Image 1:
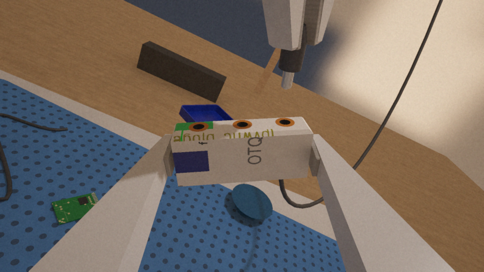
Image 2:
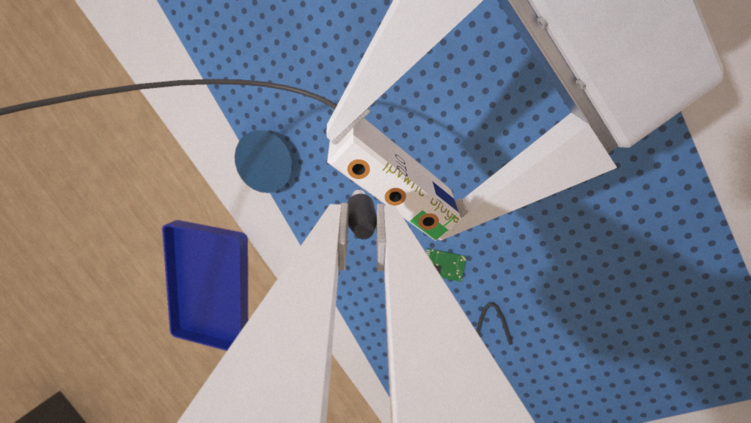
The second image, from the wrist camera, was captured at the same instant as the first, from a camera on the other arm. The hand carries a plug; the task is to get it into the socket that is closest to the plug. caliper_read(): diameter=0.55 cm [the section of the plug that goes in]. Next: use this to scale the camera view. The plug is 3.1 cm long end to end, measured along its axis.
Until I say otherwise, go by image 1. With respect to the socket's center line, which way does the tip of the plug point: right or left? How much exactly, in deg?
Left, 6°
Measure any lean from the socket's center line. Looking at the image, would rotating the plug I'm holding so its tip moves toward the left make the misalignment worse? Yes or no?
Yes
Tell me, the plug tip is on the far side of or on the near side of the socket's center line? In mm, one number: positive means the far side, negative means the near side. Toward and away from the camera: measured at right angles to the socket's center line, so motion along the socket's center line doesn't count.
1
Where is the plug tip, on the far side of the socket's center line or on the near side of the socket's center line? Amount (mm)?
Far side, 1 mm
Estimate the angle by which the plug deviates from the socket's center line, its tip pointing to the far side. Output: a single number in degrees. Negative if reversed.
8
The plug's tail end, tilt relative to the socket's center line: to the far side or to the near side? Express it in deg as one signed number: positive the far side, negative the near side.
-8
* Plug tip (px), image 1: (285, 87)
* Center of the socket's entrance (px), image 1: (284, 122)
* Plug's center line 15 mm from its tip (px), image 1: (291, 59)
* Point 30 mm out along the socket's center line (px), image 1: (289, 67)
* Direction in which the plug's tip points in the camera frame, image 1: [-0.06, 0.77, 0.64]
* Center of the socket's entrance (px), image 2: (358, 169)
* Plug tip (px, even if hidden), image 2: (358, 194)
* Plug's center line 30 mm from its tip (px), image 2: (363, 229)
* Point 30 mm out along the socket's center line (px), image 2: (358, 206)
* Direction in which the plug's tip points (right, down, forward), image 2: [-0.10, -0.45, 0.89]
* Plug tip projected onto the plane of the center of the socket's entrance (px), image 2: (358, 171)
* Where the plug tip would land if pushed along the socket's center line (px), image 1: (283, 121)
